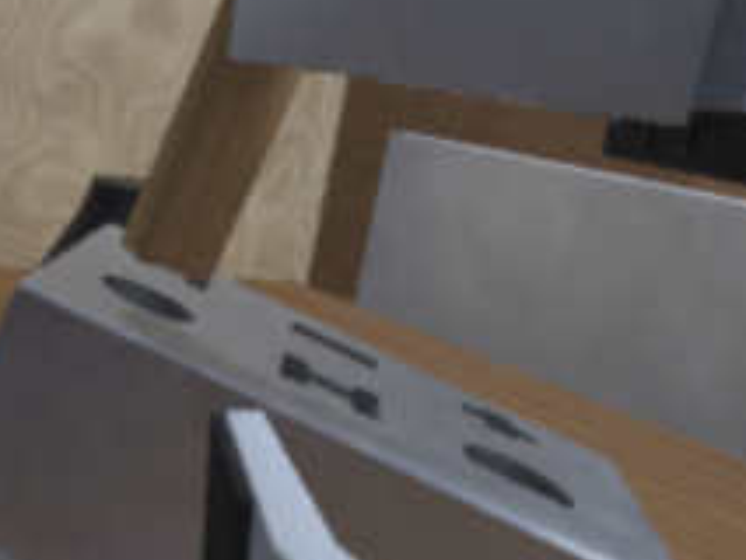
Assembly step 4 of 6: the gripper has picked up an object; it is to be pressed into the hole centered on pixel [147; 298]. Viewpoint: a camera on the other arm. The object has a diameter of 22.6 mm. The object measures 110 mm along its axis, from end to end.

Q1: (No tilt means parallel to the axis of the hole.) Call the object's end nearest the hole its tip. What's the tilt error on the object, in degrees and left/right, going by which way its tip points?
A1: 2° right
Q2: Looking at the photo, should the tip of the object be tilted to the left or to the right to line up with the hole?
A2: To the left.
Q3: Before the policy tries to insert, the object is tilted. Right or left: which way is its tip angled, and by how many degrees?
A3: Right, 2 degrees
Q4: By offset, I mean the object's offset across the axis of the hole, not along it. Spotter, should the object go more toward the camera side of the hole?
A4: No
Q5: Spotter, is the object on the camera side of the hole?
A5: Yes
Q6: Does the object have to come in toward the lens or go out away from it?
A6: out
